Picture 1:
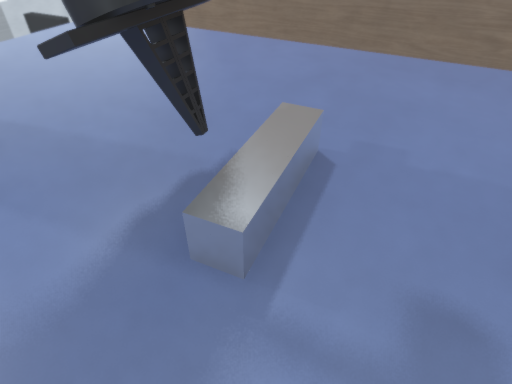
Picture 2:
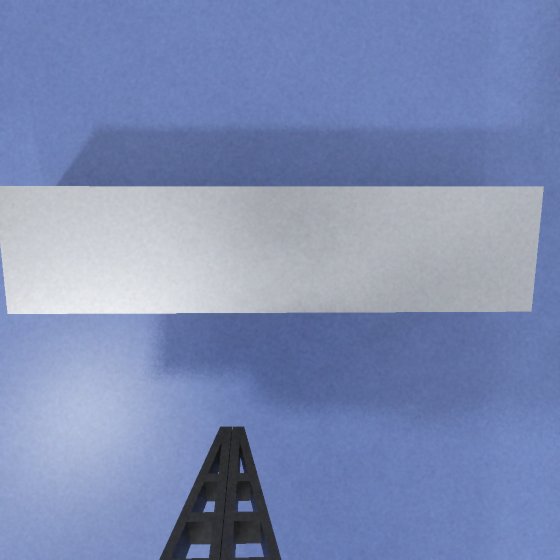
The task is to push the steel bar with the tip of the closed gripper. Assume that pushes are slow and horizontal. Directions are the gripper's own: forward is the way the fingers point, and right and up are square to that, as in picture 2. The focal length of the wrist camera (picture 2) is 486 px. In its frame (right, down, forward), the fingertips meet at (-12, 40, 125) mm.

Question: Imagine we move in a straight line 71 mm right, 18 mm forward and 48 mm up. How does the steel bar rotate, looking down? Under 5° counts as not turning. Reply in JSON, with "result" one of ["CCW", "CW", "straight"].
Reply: {"result": "CCW"}

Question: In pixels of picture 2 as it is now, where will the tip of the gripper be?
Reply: (526, 233)

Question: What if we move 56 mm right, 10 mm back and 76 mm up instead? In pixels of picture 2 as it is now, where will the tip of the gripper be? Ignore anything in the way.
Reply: (554, 149)

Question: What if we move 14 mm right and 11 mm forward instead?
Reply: (284, 401)
